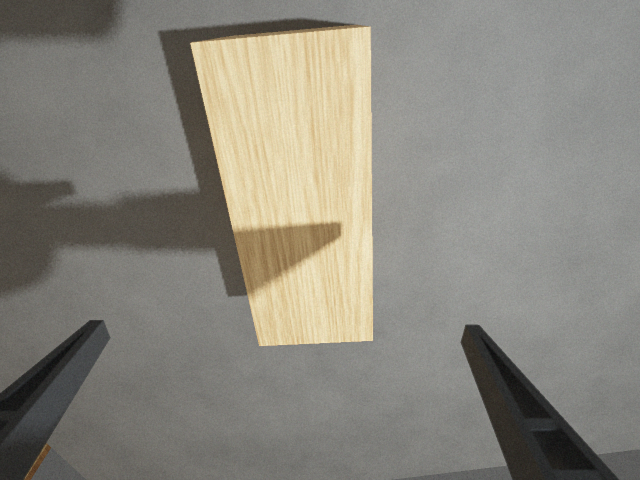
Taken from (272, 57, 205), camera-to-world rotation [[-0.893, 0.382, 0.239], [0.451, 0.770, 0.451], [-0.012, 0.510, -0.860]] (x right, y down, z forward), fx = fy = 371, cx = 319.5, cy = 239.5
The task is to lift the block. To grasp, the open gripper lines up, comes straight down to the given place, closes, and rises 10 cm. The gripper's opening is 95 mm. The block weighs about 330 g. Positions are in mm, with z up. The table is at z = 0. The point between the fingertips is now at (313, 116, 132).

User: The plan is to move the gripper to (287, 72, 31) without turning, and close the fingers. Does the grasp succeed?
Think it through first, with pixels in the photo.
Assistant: Open fingertips: (198, 72) and (419, 73)
Their height above the table: 31 mm
Way in: clear.
The fingers overlap it by 30 mm from their tips.
Width at the pads: 61 mm
Once gripped, the pads press on it head-on.
Weight: about 330 g
Center of mass: (304, 196), 58 mm horizontally from the middle of where it's gripped
The pads can hold that.
Answer: Yes

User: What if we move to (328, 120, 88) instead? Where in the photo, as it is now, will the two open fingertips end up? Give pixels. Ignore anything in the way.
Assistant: (143, 264) and (391, 267)

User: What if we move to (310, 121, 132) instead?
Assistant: (127, 337) and (478, 342)

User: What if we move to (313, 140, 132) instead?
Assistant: (163, 381) and (485, 385)

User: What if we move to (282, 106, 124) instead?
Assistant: (186, 237) and (562, 241)

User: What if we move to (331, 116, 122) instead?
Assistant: (77, 325) and (392, 329)

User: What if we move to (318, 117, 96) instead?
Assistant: (148, 261) and (416, 264)

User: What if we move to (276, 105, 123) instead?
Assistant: (205, 226) and (586, 230)
